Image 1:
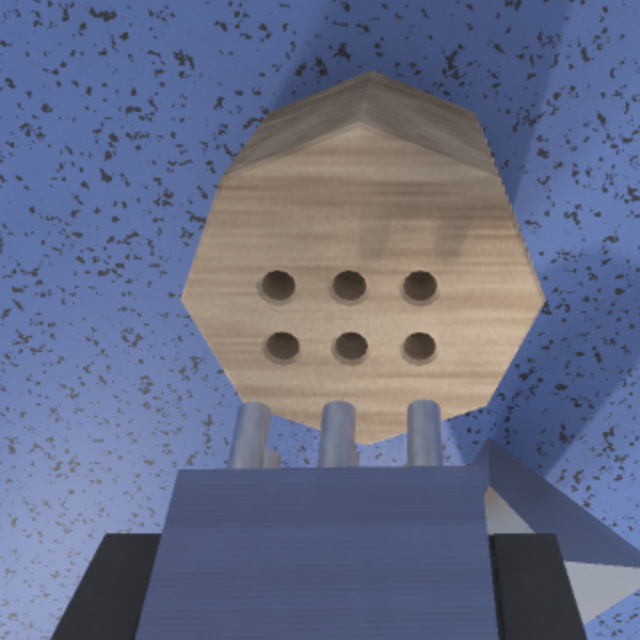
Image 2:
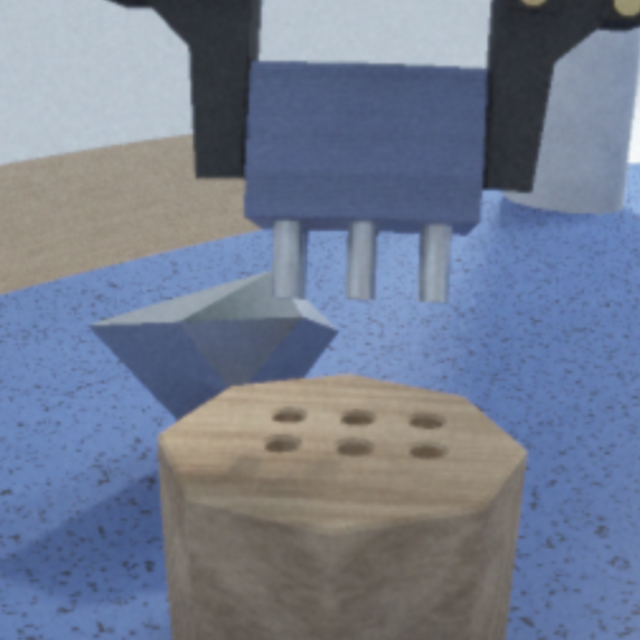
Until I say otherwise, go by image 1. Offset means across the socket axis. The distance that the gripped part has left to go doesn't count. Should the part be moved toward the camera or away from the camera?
toward the camera

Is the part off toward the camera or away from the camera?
away from the camera

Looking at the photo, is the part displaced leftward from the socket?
No

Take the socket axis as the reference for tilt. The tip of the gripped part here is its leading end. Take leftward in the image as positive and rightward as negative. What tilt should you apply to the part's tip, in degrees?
-3.5°

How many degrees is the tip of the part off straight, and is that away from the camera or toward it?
17.3°, toward the camera
